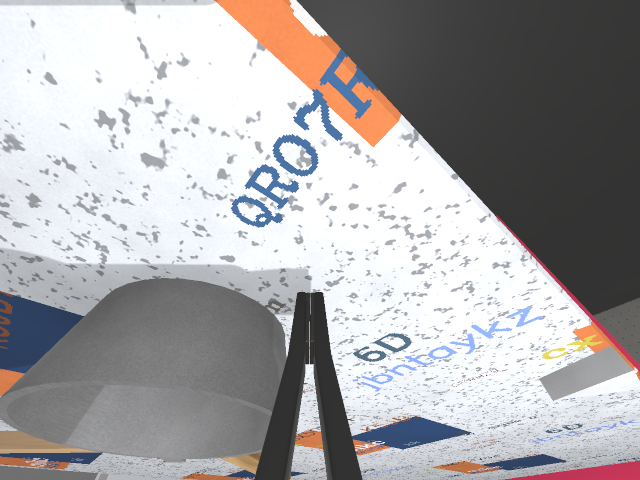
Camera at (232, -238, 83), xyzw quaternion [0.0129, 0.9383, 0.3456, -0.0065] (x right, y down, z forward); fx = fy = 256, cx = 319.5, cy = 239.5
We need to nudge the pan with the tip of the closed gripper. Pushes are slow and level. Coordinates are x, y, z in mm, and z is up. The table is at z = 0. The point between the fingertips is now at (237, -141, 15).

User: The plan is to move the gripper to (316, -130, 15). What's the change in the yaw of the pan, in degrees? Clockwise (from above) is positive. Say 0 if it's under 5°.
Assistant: -39
